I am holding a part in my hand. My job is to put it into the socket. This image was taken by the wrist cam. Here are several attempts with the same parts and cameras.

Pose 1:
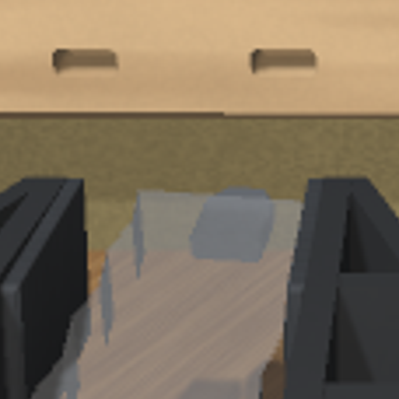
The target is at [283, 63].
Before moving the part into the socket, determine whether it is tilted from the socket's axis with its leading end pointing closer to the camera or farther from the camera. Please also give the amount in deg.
Closer, 3°

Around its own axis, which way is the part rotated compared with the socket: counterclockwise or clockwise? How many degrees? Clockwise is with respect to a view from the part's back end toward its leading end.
Clockwise, 2°

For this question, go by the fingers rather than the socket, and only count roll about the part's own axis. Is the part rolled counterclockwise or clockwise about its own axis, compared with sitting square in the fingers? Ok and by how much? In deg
0°

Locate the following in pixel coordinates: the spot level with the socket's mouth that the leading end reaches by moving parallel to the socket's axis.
[281, 78]

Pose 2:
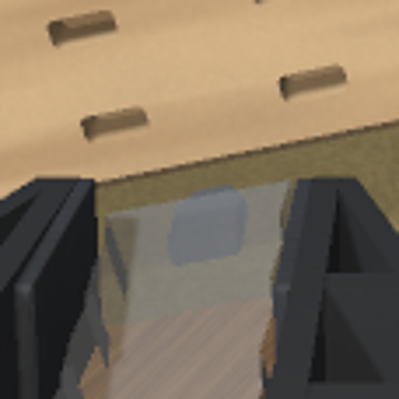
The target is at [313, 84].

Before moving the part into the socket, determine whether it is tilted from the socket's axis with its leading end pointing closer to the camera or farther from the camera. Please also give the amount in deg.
Closer, 3°

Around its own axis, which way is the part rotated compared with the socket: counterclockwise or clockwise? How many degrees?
Clockwise, 1°

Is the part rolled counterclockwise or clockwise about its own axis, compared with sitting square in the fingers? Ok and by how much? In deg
Counterclockwise, 12°

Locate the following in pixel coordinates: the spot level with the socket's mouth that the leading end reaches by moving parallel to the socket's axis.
[236, 103]

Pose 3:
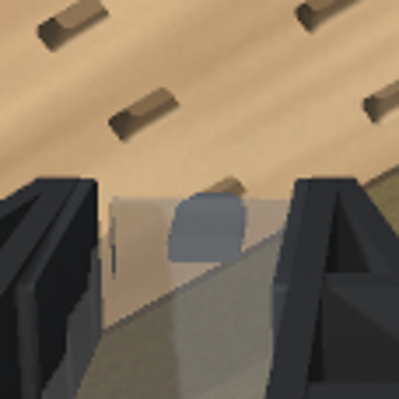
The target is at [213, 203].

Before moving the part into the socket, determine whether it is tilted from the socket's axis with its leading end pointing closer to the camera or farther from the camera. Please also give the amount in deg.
0°

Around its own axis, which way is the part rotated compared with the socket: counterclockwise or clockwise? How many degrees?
Clockwise, 33°

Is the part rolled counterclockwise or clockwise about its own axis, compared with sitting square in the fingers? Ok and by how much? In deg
Clockwise, 1°

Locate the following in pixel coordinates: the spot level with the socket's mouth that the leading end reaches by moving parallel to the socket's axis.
[222, 170]

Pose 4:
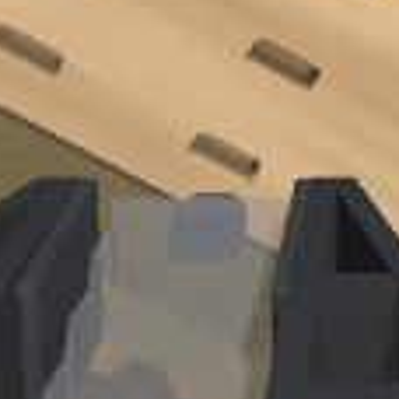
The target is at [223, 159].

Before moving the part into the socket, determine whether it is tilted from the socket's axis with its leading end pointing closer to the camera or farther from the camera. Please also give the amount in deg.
Closer, 4°

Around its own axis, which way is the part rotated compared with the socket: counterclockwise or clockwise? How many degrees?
Counterclockwise, 32°

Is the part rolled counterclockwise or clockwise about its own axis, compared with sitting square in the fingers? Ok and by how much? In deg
0°

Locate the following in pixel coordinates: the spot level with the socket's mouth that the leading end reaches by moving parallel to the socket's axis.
[221, 170]

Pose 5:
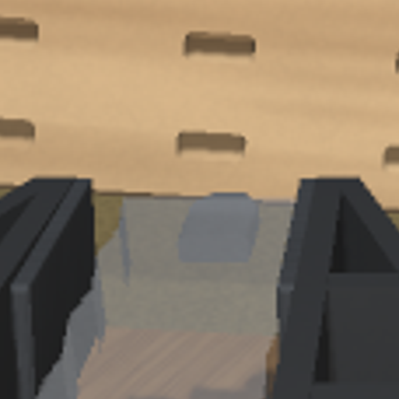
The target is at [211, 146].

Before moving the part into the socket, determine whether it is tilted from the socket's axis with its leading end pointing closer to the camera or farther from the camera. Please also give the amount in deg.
0°

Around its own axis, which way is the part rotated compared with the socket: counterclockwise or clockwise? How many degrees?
Counterclockwise, 9°

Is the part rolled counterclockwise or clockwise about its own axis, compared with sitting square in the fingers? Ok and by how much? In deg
Counterclockwise, 2°

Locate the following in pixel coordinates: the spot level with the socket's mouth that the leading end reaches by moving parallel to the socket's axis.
[234, 119]

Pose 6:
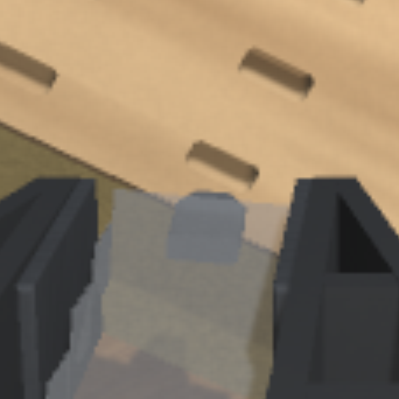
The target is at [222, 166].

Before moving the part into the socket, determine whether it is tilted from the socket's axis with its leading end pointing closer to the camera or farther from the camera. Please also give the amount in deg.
0°

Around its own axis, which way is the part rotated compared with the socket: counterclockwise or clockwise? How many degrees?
Counterclockwise, 23°

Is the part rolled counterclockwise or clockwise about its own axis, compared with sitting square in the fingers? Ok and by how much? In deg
Clockwise, 6°

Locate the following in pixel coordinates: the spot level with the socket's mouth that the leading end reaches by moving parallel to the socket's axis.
[221, 169]

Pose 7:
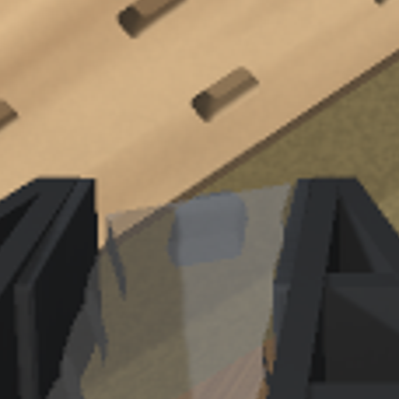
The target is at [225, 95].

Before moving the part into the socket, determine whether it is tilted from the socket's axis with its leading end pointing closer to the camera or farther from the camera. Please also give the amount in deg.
0°

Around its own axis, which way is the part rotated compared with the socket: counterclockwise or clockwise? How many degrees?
Clockwise, 25°

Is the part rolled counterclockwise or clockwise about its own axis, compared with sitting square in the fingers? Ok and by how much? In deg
Counterclockwise, 11°

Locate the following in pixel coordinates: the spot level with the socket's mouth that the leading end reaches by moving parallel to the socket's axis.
[228, 145]

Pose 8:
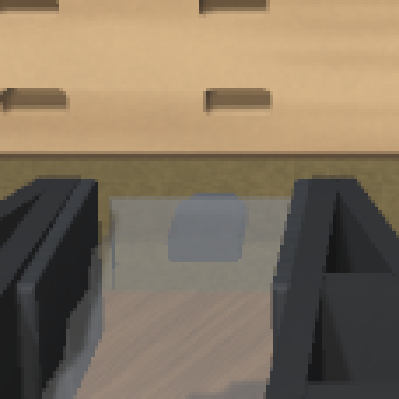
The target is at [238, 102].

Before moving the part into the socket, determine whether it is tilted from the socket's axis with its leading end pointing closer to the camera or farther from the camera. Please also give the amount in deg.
0°

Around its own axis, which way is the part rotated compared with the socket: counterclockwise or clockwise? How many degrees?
0°

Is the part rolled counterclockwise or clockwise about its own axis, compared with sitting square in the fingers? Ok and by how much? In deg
0°

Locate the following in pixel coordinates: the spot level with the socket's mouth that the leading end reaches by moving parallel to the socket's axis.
[238, 102]
